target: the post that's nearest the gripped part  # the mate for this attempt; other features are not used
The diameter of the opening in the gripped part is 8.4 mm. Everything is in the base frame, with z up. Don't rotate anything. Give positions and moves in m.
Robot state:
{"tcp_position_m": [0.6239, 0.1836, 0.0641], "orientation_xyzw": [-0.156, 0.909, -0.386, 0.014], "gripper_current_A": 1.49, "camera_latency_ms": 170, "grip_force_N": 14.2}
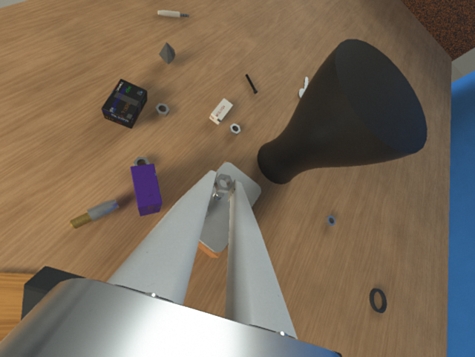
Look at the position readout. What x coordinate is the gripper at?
0.6239
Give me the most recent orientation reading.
[-0.156, 0.909, -0.386, 0.014]
